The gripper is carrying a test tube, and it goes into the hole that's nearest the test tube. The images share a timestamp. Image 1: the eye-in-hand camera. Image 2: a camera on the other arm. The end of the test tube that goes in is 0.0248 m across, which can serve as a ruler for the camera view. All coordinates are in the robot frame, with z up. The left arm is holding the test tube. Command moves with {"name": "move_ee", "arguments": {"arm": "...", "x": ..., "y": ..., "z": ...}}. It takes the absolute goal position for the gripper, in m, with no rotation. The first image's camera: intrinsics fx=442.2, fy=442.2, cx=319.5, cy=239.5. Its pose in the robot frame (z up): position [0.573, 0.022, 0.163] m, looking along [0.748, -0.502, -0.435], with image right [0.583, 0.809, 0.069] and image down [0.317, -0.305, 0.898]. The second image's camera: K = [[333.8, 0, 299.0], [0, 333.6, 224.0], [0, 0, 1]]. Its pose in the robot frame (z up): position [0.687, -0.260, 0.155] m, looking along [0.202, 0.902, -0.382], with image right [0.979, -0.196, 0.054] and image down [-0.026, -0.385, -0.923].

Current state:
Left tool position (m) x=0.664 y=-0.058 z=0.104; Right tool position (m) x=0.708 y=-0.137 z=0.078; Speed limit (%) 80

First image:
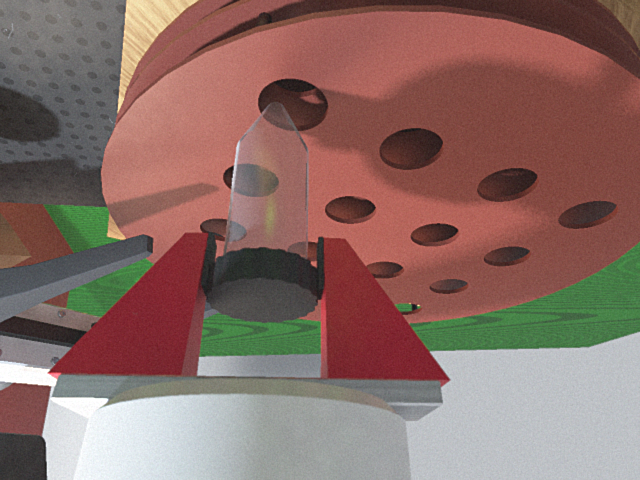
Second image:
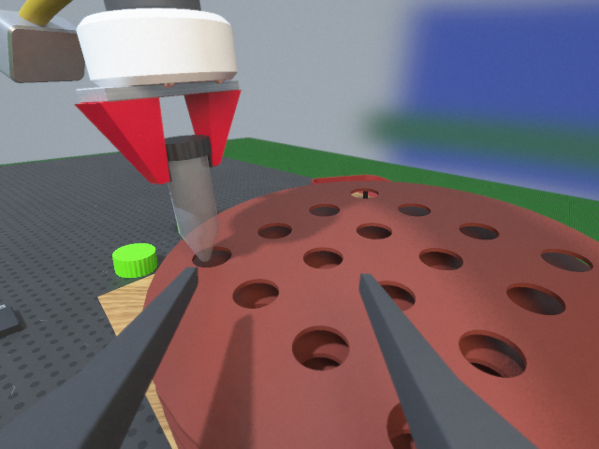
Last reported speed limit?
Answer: 80%

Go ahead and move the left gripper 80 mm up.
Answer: {"name": "move_ee", "arguments": {"arm": "left", "x": 0.664, "y": -0.058, "z": 0.184}}
